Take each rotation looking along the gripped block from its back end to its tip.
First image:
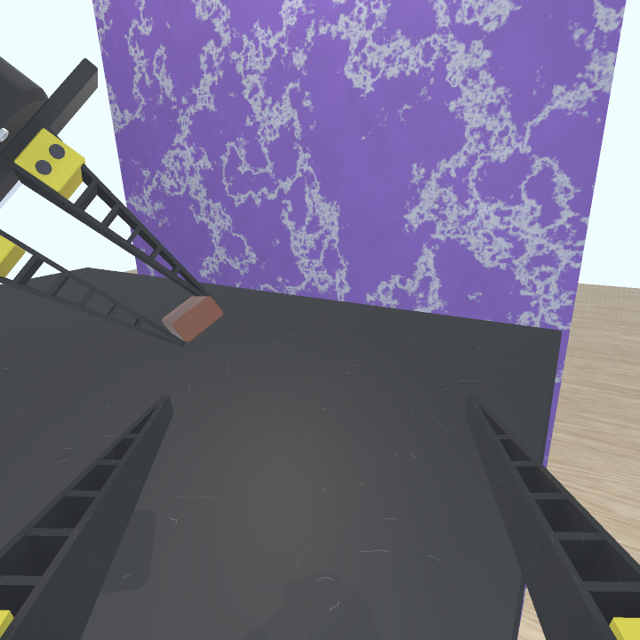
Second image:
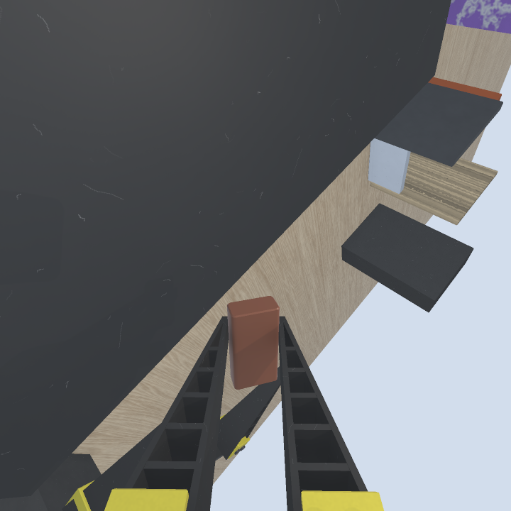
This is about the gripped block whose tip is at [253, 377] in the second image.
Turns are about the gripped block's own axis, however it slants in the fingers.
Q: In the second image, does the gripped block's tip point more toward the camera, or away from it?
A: away
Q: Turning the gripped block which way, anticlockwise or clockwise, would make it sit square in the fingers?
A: clockwise
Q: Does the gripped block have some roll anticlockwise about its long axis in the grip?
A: yes
